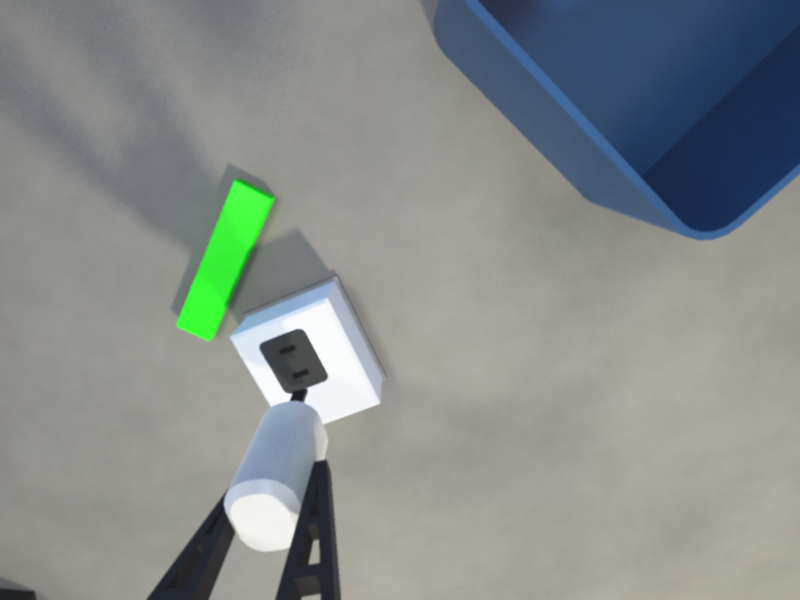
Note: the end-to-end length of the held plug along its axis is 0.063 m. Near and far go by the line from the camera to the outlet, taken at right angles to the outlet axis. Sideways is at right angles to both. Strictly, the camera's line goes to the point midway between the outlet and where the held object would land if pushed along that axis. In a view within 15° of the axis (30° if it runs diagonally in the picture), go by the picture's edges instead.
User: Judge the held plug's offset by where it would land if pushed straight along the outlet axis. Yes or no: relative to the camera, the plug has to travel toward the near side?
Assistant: Yes

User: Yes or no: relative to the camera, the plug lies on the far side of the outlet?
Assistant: Yes

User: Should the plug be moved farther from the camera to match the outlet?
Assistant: No

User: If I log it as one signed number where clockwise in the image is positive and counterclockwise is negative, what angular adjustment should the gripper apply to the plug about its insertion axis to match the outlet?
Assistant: -9.7°

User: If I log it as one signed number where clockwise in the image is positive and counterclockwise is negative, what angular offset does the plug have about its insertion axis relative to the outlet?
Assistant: 9.7°

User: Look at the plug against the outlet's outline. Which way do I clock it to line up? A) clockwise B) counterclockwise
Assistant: B

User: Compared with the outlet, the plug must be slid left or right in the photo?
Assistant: Left

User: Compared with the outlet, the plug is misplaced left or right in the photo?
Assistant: Right
